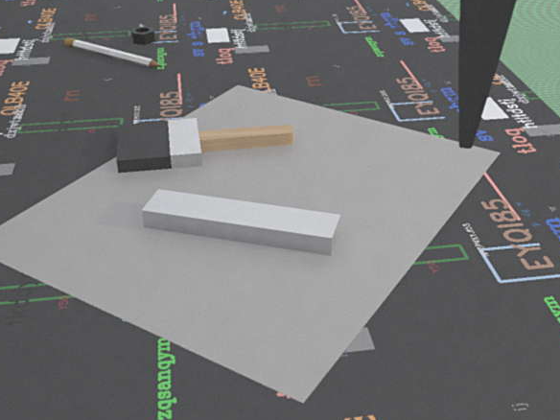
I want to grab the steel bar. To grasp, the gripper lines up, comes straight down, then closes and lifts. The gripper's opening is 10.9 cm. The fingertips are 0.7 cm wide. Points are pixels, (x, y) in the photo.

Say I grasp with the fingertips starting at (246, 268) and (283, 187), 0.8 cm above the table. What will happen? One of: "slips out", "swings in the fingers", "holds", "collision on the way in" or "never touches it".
holds
